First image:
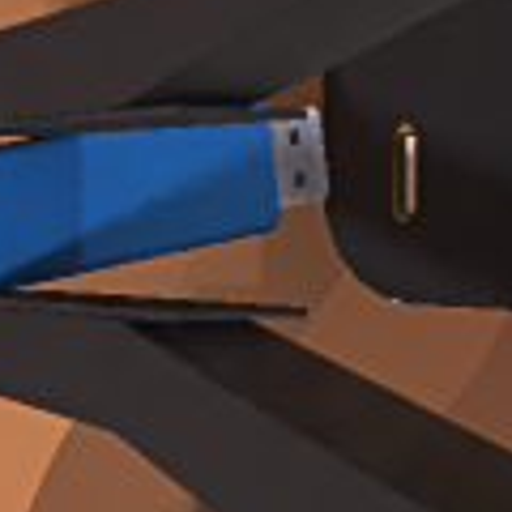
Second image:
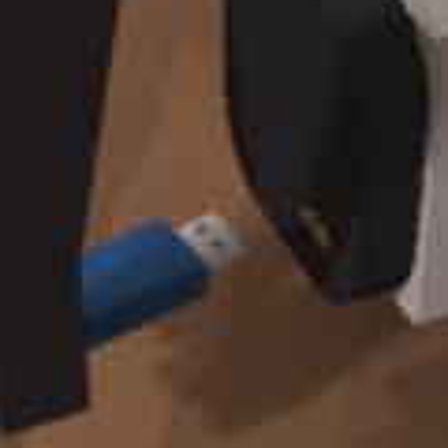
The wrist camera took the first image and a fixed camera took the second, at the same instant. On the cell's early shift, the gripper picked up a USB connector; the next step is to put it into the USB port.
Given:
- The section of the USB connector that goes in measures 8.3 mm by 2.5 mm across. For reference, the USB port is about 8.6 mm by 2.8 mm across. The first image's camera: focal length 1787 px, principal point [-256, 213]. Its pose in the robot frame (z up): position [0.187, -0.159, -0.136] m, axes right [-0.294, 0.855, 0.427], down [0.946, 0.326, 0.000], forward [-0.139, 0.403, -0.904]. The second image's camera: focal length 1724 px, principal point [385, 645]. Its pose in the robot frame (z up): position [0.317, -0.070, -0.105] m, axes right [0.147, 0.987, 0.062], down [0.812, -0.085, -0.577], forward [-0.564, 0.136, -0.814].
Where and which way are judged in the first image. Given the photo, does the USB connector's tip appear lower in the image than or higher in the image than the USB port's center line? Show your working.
Tip at [316, 152], USB port at [404, 173]
Gap along the axis ≈ 11.1 mm
Pushed straight in, it lands at [411, 154]
Its miss has a component of 19.3 px toward the top of the picture
Scale that way ≈ 11.09 px/mm
Offset = 19.3 / 11.09 = 1.7 mm
=> higher
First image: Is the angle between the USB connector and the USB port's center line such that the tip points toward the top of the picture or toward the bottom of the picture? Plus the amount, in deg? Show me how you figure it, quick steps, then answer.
Tip at [316, 152]
30 mm back along its center line: [30, 210]
If it were straight, that would be at [28, 147]
The difference has a component of 63.2 px toward the bottom of the picture
At about 12.44 px/mm, that's 63.2 / 12.44 = 5.1 mm
Its back end leans asin(5.1 / 30) = 10° that way, so its tip points toward the top of the picture
=> up, 10 degrees
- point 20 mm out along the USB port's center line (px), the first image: [230, 171]
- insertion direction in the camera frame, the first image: [0.90, 0.00, 0.43]
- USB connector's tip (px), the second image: [231, 234]
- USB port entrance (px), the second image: [314, 223]
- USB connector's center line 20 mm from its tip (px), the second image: [97, 295]
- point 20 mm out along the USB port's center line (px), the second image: [172, 266]
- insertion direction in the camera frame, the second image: [0.89, -0.34, 0.31]
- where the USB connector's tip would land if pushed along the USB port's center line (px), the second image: [308, 211]
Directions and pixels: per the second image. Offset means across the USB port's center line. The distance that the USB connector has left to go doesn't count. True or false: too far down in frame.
False
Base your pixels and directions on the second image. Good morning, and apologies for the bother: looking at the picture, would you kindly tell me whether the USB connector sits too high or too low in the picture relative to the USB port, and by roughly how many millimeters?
Too high, by 1.7 mm
